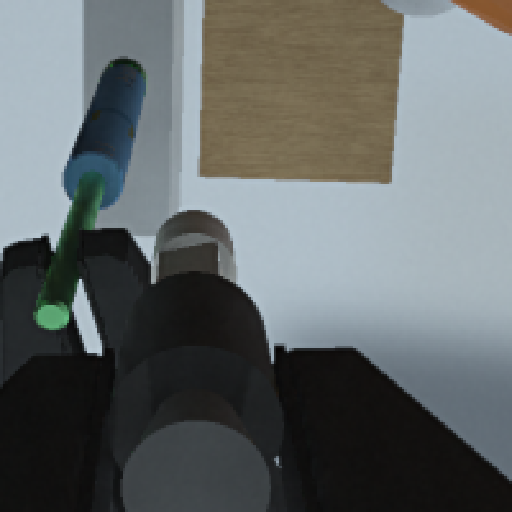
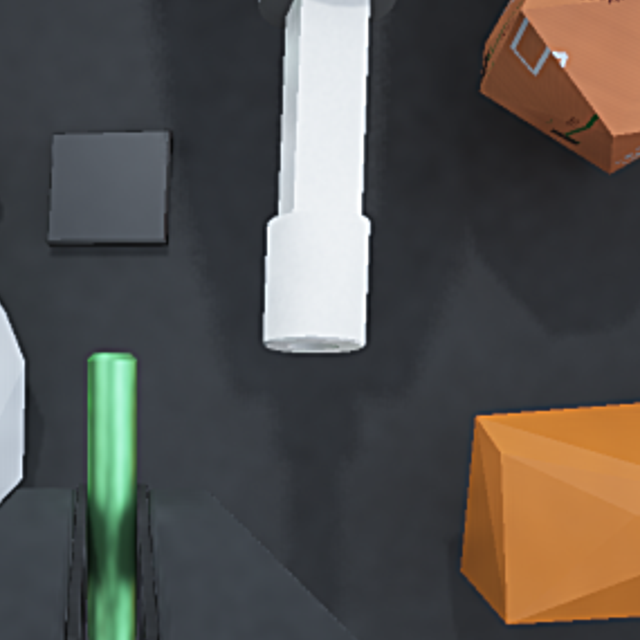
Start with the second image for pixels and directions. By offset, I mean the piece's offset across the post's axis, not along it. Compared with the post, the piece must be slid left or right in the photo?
Left

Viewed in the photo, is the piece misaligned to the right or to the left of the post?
Right

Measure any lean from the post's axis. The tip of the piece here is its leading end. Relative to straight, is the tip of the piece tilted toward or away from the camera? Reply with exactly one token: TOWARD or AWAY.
TOWARD

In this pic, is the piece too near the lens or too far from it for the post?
Too far

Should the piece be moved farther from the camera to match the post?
No
